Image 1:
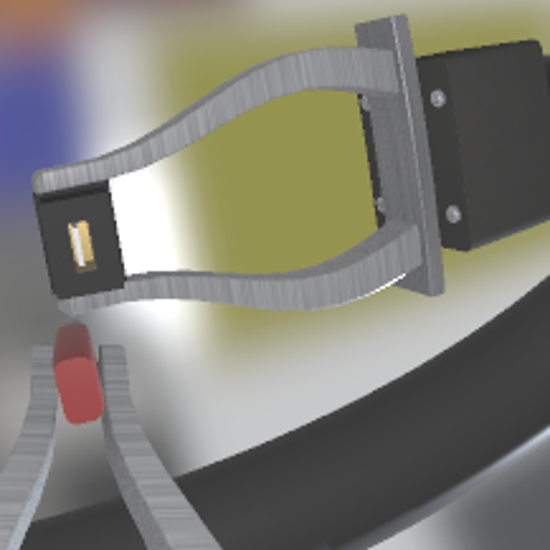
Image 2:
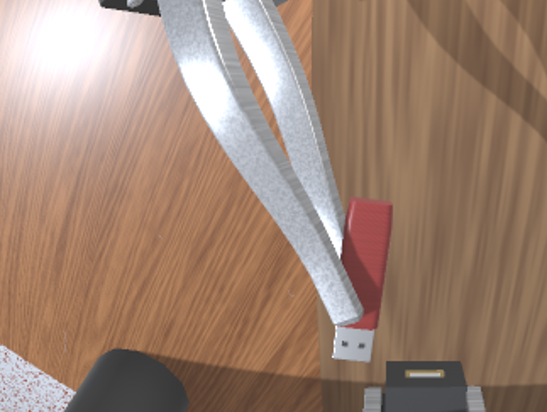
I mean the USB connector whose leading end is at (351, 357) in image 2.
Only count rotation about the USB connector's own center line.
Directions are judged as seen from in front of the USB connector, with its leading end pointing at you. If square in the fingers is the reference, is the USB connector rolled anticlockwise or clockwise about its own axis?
Clockwise
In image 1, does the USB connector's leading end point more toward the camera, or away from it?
Away
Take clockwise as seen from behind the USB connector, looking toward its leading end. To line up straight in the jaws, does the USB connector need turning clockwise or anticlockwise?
Clockwise
